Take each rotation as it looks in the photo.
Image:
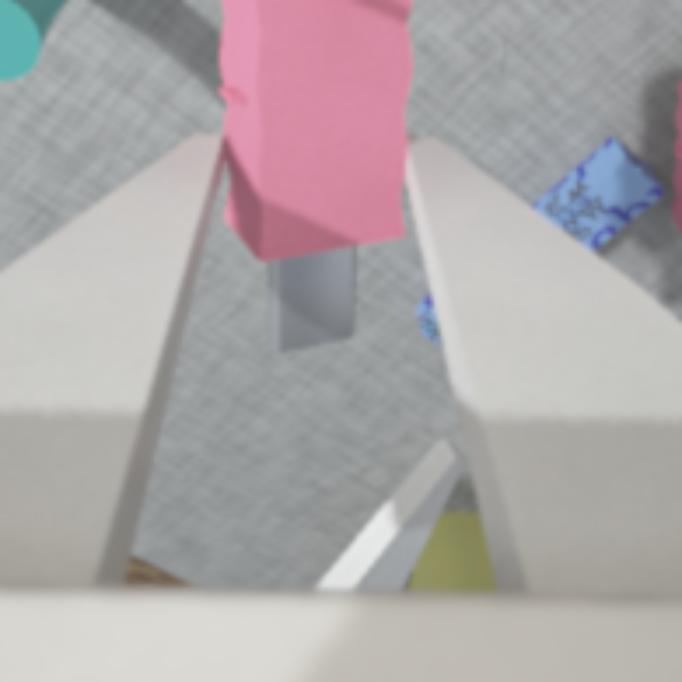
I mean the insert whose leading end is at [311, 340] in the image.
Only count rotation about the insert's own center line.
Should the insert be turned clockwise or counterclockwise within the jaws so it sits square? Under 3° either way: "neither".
Clockwise
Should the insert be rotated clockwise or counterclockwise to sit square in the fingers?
Clockwise
